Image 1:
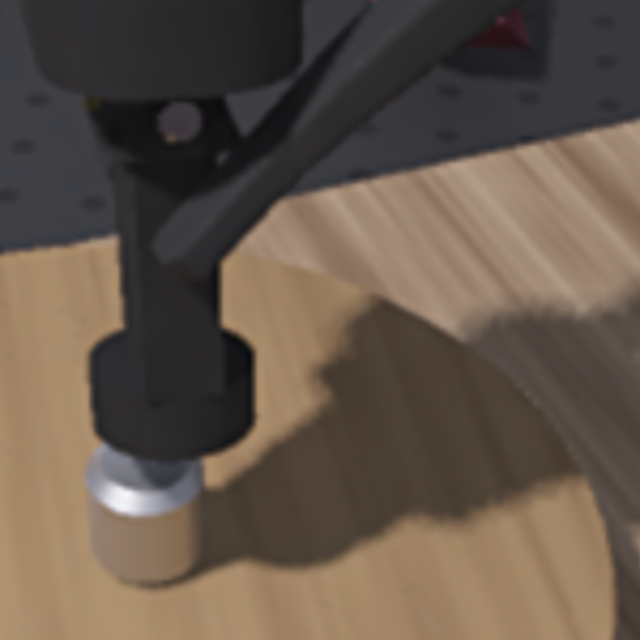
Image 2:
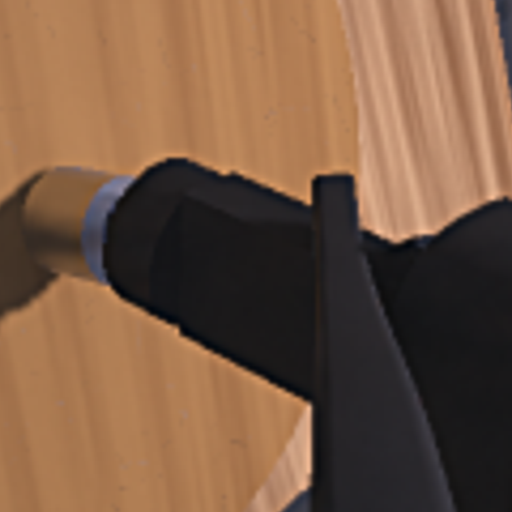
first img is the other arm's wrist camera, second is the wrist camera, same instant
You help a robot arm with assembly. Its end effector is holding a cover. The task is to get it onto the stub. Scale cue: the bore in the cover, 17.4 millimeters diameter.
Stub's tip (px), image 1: [145, 461]
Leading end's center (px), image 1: [174, 420]
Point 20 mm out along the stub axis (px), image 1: [142, 344]
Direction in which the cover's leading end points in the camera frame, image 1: [0.00, 0.80, 0.60]
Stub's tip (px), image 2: [133, 233]
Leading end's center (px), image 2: [158, 231]
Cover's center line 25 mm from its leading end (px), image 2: [295, 297]
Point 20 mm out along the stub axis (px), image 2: [234, 254]
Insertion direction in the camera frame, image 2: [-0.73, -0.20, 0.65]
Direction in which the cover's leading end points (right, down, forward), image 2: [-0.74, -0.39, 0.55]
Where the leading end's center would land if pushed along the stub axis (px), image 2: [112, 221]
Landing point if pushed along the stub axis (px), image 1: [175, 473]
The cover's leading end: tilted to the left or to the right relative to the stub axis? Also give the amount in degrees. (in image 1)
2° right
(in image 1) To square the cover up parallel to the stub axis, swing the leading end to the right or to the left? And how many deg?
2° left
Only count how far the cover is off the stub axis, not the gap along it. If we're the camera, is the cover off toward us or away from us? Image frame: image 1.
toward us
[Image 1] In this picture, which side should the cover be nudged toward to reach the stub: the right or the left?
It should be nudged toward the left.
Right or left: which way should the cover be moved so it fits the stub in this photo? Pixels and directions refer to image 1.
left
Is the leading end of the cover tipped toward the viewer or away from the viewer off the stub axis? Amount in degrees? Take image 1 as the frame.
12° toward
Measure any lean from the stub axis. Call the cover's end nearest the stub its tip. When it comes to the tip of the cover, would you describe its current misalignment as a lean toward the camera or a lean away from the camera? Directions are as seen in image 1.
Toward
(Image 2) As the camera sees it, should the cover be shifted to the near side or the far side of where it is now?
the far side
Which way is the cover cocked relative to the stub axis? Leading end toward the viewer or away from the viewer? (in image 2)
Toward
